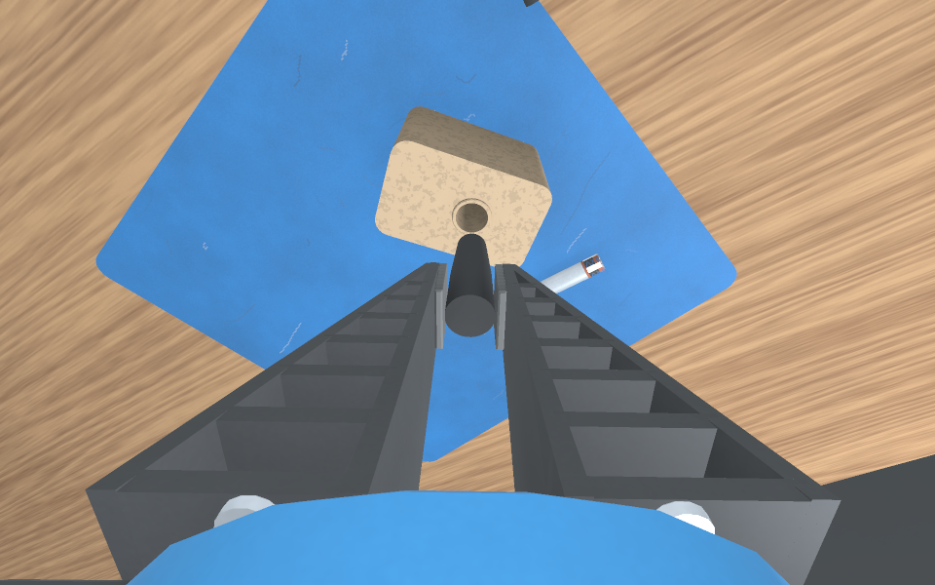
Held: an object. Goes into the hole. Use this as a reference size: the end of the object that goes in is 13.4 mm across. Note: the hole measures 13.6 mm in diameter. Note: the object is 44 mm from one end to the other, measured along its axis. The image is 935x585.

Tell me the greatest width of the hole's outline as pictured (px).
32
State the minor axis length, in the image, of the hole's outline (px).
29
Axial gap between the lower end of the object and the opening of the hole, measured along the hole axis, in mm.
30.0 mm
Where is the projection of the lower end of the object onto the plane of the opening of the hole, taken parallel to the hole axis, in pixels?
(472, 210)
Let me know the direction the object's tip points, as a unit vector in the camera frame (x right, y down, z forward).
[0.00, -0.51, 0.86]
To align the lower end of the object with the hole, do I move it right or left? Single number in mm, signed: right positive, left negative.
-0.2
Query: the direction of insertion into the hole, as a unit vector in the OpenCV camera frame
[0.00, -0.58, 0.81]
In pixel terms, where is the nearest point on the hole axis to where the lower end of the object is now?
(471, 255)
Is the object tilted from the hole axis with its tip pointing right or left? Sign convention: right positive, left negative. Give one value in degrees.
0
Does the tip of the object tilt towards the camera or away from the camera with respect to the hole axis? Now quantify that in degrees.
5° away
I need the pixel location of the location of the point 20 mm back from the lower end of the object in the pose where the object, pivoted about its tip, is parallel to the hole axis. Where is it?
(471, 278)
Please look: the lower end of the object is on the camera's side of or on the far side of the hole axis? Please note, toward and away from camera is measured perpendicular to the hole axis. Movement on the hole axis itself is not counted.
camera's side
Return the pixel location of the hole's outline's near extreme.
(472, 203)
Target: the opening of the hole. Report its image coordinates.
(471, 218)
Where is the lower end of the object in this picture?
(471, 246)
